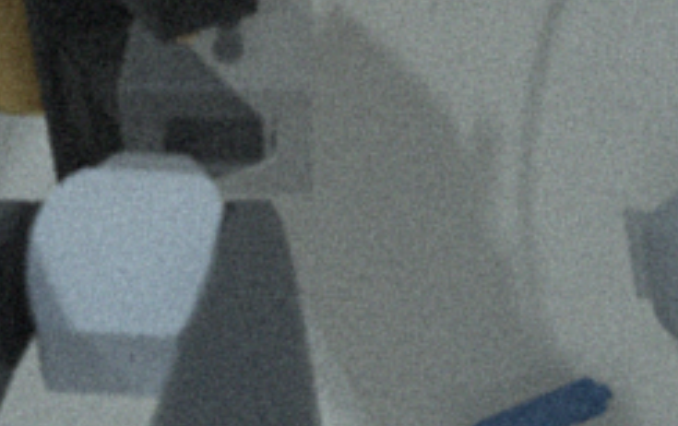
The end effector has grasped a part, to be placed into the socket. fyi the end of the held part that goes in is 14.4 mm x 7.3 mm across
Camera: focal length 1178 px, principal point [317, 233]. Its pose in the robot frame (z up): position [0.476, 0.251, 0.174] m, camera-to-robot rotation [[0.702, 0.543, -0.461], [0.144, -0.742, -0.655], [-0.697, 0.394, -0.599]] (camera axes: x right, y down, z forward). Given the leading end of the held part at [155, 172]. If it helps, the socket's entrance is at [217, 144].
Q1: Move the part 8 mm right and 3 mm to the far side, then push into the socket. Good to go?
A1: No. Swing the part's back end 2.1° right, pivoting on its tip. Twist it 2.6° counterclockwise, as seen from its back end. Then make that move, and slide it straight in.

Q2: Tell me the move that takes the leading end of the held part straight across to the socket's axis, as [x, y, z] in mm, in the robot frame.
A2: [5.4, -3.0, -5.4]

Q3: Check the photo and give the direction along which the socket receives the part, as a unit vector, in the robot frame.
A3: [-0.70, 0.00, -0.71]

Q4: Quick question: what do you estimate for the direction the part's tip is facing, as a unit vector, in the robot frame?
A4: [-0.68, -0.02, -0.73]

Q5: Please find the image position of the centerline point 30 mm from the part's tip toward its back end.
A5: [117, 337]

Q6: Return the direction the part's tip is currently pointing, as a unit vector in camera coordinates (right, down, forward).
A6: [0.03, -0.64, 0.77]

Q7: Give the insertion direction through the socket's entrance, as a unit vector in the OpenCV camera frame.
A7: [0.00, -0.66, 0.75]

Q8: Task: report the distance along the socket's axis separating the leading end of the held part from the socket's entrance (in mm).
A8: 11 mm

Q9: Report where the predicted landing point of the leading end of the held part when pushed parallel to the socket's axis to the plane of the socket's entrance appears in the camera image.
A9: [163, 120]

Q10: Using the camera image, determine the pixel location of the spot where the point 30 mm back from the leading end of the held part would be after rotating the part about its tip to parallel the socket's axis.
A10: [126, 342]

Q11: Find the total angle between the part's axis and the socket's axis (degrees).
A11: 2.4°
